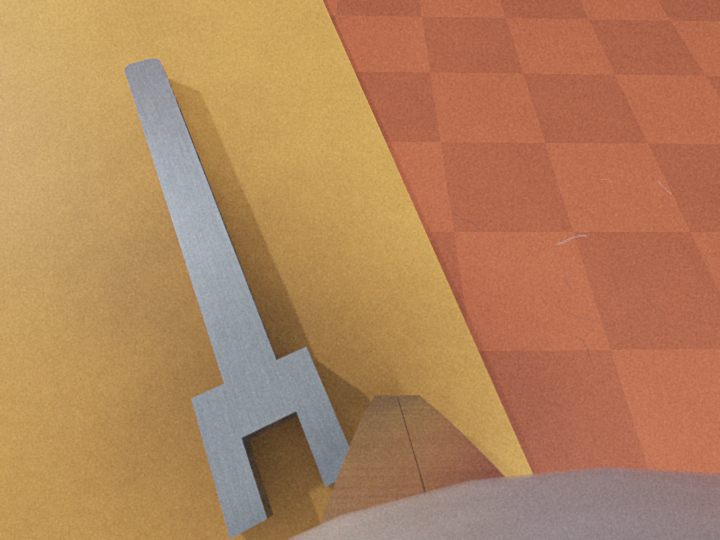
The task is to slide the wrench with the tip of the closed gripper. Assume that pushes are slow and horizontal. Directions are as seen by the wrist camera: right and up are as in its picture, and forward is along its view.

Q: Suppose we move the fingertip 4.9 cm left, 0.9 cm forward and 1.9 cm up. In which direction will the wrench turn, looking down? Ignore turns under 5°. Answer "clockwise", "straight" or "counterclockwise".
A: clockwise

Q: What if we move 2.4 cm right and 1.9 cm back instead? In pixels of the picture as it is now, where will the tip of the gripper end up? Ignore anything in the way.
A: [500, 433]

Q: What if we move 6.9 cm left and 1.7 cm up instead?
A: [159, 349]

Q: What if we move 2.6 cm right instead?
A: [486, 406]
